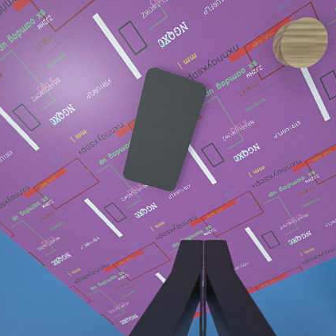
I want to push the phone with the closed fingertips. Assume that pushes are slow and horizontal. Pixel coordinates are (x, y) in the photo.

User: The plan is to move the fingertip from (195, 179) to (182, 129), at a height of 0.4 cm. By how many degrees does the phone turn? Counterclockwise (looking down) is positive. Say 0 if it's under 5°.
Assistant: 10

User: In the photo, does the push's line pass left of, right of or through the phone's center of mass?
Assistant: Right of it

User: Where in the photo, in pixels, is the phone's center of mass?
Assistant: (162, 134)

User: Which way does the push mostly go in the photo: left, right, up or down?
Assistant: up
